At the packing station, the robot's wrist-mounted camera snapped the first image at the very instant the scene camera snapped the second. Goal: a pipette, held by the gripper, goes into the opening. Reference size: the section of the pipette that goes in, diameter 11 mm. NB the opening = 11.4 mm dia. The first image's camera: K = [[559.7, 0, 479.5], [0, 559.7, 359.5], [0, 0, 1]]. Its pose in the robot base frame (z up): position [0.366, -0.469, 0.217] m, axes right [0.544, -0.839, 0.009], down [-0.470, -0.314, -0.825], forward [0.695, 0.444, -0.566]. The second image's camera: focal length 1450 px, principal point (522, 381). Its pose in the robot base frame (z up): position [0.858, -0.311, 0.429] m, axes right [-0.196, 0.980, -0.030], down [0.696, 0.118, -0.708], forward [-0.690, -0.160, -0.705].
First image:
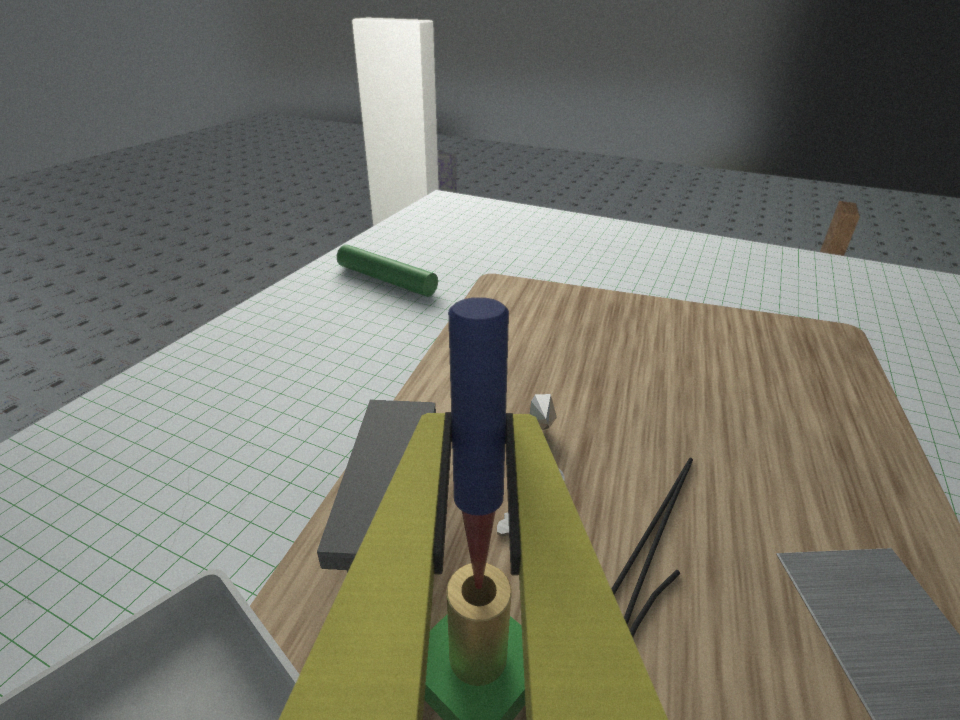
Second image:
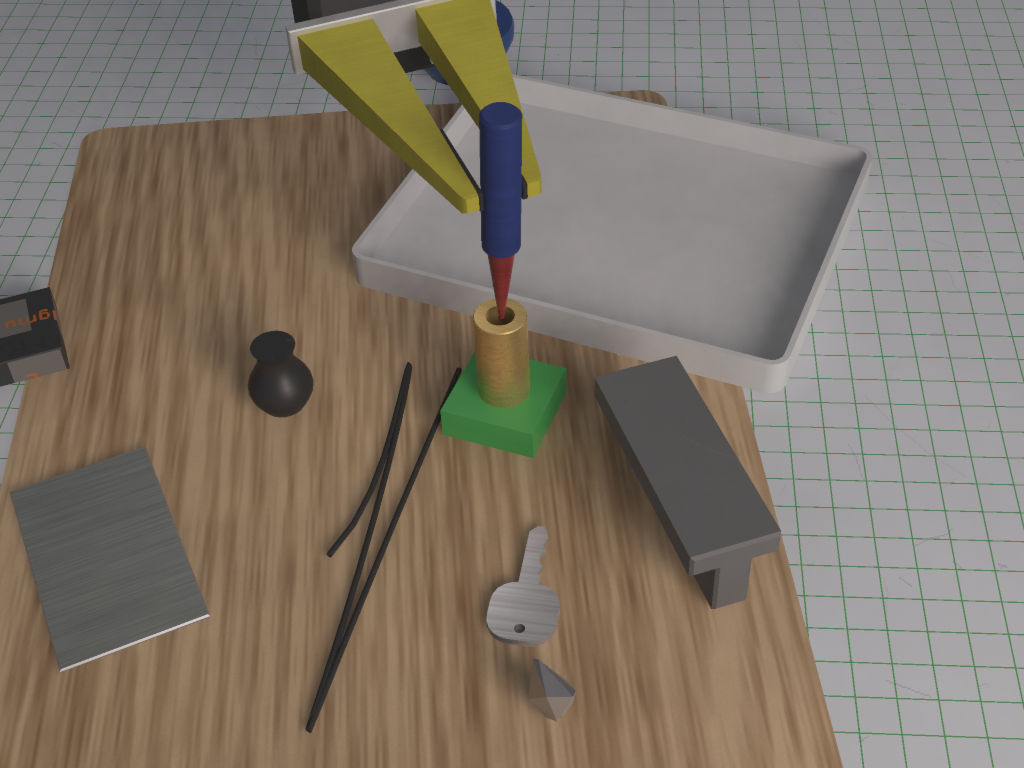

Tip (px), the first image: (478, 586)
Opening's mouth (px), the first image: (479, 589)
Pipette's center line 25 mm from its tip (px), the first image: (478, 530)
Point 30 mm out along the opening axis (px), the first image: (479, 528)
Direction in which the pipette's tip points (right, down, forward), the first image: [0.00, 0.87, 0.50]
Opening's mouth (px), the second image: (500, 315)
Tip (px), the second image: (501, 316)
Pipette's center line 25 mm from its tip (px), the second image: (501, 270)
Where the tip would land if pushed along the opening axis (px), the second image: (501, 317)
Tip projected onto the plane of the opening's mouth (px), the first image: (478, 586)

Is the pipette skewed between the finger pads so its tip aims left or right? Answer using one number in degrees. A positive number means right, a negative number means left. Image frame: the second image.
-1

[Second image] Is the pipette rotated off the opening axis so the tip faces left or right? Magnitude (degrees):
2° left

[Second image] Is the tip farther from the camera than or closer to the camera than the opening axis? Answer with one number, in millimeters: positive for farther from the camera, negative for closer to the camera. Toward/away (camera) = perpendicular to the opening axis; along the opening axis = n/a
-1.1

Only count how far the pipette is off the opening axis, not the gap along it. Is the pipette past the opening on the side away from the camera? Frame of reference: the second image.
No
